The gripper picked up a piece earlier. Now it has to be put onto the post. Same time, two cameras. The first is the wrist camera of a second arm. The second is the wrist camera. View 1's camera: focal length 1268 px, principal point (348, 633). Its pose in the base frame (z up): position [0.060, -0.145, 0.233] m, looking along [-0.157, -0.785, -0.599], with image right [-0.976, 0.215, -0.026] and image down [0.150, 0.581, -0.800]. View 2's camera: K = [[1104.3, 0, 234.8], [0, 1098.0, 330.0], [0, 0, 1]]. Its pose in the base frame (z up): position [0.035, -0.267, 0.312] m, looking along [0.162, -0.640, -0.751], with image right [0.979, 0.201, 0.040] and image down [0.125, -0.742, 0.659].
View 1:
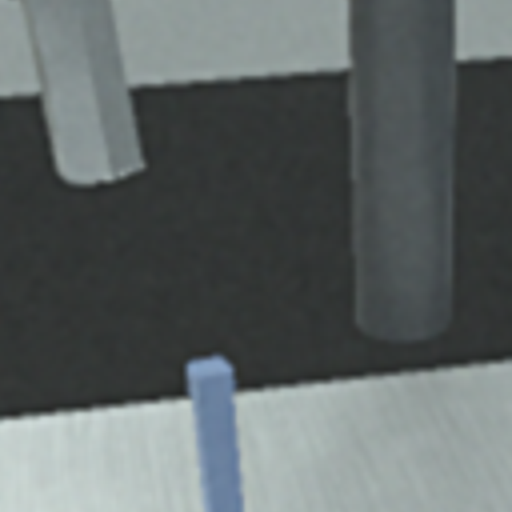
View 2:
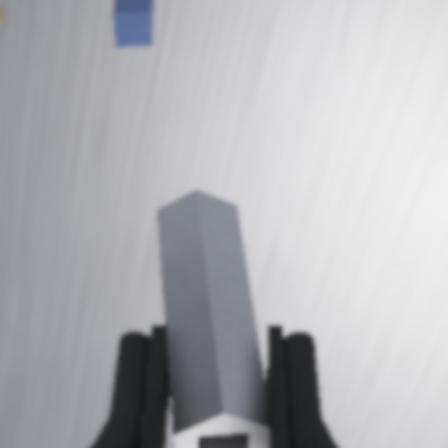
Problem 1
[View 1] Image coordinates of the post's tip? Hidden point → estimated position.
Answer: (209, 367)
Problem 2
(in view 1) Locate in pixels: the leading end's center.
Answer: (100, 170)
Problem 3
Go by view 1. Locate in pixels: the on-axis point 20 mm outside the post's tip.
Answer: (198, 256)
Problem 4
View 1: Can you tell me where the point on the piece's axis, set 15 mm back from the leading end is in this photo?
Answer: (81, 76)
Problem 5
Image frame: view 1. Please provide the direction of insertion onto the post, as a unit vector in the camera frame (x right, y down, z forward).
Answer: [0.03, 0.80, 0.60]
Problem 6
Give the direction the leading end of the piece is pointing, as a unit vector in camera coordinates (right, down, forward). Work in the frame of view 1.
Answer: [0.10, 0.81, 0.57]
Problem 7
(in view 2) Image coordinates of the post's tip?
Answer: (132, 29)
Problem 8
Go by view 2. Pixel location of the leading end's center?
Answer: (197, 224)
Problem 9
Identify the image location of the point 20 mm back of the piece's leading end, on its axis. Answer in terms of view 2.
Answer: (207, 309)
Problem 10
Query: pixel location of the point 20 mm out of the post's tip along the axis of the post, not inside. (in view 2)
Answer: (129, 87)
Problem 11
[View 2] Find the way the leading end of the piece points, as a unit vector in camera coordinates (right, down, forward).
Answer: [-0.10, -0.70, 0.71]
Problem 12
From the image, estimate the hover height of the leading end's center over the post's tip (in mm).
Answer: 30 mm
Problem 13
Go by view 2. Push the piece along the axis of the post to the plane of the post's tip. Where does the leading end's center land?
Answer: (195, 126)
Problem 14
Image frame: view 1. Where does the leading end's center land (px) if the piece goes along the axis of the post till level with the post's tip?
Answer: (124, 338)
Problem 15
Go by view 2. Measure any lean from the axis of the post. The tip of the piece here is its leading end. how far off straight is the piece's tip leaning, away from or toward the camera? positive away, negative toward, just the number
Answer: -3°
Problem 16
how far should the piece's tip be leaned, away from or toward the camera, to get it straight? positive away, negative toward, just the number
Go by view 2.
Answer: +3°
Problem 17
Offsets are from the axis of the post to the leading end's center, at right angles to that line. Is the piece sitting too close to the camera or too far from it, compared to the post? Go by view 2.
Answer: Too far
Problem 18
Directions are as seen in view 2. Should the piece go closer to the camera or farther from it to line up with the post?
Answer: Closer
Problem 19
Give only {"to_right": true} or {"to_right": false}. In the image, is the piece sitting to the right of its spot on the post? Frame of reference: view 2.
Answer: {"to_right": true}
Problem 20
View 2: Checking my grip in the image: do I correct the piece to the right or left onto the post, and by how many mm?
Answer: Left, 11 mm
